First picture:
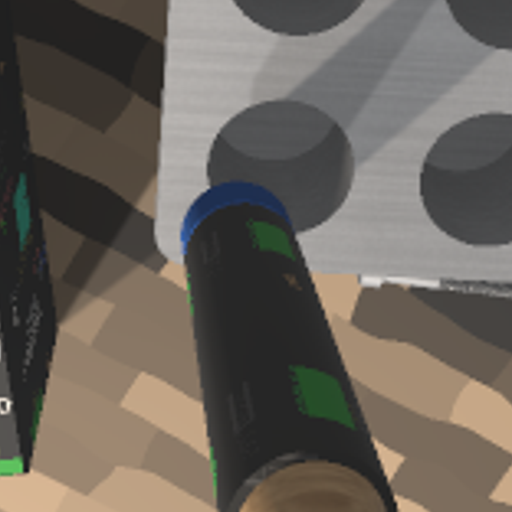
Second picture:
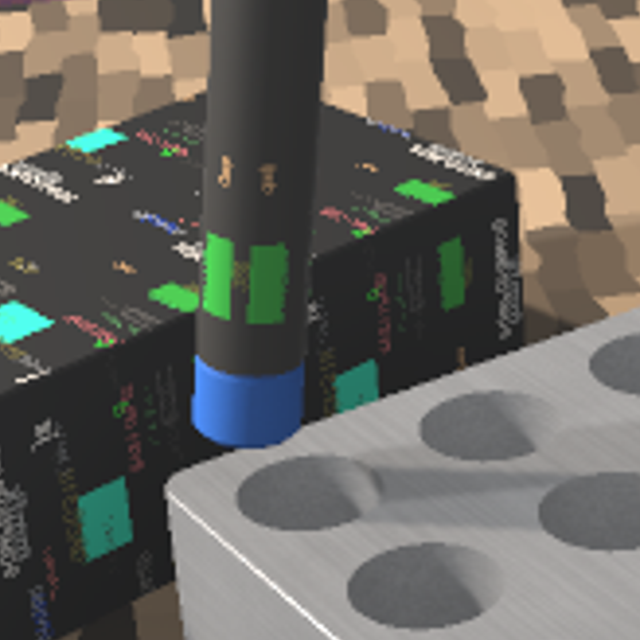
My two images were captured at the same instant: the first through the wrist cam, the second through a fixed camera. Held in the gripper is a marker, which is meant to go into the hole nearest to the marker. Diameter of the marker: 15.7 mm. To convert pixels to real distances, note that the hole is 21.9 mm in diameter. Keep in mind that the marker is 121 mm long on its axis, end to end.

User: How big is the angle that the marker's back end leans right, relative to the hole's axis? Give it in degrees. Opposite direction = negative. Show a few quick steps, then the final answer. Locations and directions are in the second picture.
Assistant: Leading end at (246,426)
50 mm back along its center line: (264,105)
If it were straight, that would be at (211,108)
The difference has a component of 52.6 px right
At about 7.31 px/mm, that's 52.6 / 7.31 = 7.2 mm
Its back end leans asin(7.2 / 50) = 8° that way, so its leading end points left
Answer: +8
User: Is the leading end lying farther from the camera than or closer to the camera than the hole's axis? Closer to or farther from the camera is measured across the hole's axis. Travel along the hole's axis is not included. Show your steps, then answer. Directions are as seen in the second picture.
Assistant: The second picture: leading end at (246,426), hole at (310,492)
The first picture: leading end at (235,232), hole at (281,168)
Let g be the gap along the axis, d the offset away from the second picture's camera, and s the offset to the right in the second picture
s ≈ -8.2 mm
In the second picture it looks 10.4 mm out along the axis: 0.86 g + 0.5 d + 0.01 s = 10.4
In the first picture it looks -7.3 mm across the axis (right is positive): -0.81 d + 0.59 s = -7.3
Solving: g = 10.4 mm, d = 3.0 mm
Answer: farther
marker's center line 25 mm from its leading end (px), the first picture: (250,289)
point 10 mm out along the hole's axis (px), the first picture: (283,195)
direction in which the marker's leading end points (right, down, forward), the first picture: [-0.15, -0.18, 0.97]
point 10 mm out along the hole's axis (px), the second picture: (304,432)
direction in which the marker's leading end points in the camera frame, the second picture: [-0.07, 0.89, 0.45]
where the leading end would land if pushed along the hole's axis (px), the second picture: (253,487)
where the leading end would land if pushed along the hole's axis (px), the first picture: (235,203)
